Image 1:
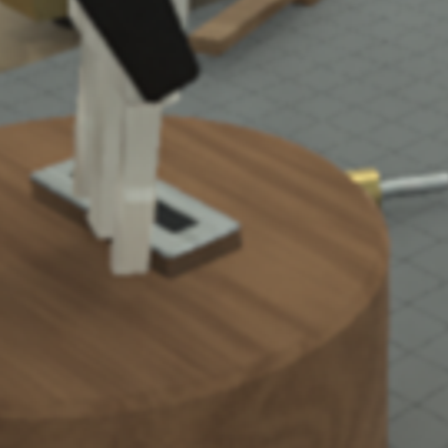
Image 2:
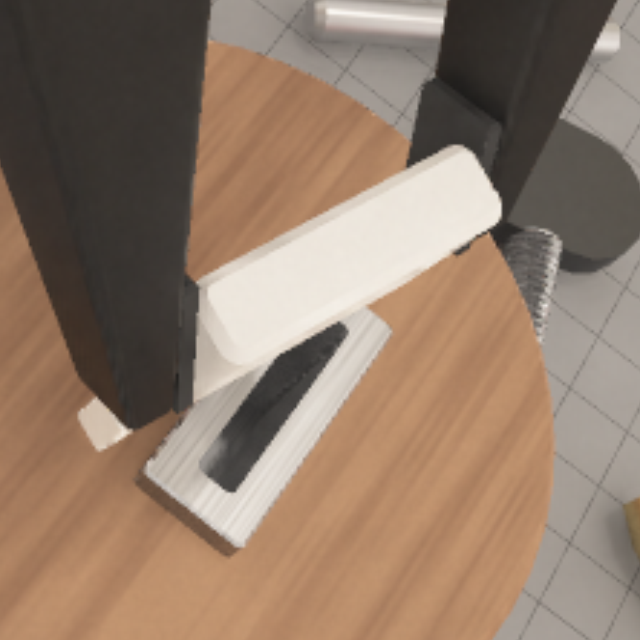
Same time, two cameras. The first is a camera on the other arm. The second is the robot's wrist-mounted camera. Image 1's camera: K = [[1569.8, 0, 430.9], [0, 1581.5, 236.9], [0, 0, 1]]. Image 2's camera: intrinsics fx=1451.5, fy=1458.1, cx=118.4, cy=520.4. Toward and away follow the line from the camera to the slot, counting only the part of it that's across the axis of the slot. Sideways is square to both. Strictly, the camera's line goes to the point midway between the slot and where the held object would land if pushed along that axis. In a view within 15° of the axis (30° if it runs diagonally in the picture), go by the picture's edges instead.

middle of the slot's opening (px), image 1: [132, 198]
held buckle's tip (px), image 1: [109, 230]
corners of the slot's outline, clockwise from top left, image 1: [66, 174], [94, 164], [202, 223], [173, 235]
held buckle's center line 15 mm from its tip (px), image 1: [115, 140]
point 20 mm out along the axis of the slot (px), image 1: [123, 80]
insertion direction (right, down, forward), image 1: [-0.03, 0.88, 0.48]
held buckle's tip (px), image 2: [175, 384]
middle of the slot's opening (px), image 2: [275, 396]
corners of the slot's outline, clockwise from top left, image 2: [316, 302], [351, 330], [232, 496], [194, 466]
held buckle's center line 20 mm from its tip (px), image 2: [242, 334]
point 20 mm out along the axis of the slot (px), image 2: [350, 323]
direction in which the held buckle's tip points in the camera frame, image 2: [-0.30, 0.16, 0.94]
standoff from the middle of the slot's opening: 1.3 mm
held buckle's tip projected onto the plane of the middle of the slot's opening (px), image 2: [171, 388]
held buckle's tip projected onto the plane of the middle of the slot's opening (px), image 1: [109, 237]

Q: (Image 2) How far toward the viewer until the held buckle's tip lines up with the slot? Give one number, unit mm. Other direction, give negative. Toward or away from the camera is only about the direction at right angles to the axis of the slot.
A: -8.9

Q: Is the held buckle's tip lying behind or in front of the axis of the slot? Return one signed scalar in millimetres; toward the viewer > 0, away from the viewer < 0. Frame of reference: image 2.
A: 8.9

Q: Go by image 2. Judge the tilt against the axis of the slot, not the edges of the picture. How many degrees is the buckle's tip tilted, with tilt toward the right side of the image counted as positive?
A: -6°

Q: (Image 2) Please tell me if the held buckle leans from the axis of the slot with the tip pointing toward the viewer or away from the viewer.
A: away

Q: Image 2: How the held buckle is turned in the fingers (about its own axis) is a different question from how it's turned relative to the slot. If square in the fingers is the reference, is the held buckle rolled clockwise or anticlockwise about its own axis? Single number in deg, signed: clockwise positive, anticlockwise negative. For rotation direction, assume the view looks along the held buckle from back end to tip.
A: 0

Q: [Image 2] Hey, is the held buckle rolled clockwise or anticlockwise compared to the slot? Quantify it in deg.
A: 21° clockwise

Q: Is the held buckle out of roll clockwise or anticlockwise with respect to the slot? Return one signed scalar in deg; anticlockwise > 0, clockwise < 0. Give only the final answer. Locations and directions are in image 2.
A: -21

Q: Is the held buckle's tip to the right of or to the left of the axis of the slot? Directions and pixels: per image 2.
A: left

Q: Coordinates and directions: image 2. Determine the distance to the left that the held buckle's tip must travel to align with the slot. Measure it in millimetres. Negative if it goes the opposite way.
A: -9.4
